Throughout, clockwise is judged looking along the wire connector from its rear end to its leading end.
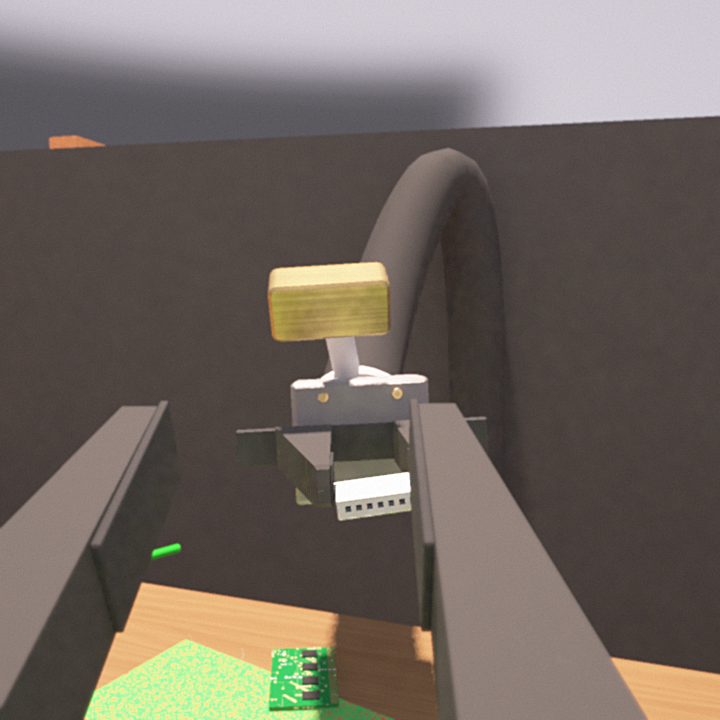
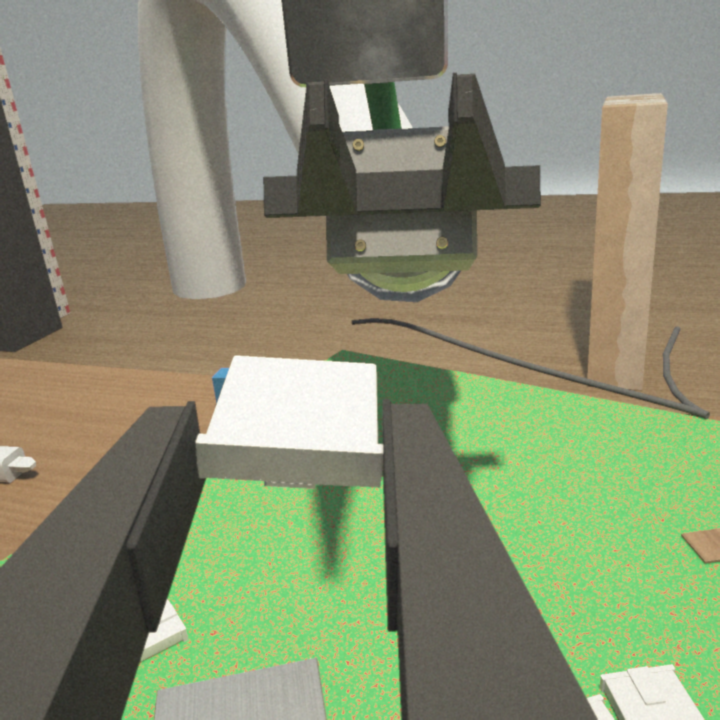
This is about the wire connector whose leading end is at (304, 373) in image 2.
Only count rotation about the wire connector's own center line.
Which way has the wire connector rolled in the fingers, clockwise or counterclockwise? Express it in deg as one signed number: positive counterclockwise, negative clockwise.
-5
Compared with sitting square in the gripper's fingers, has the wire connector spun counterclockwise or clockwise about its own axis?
Clockwise
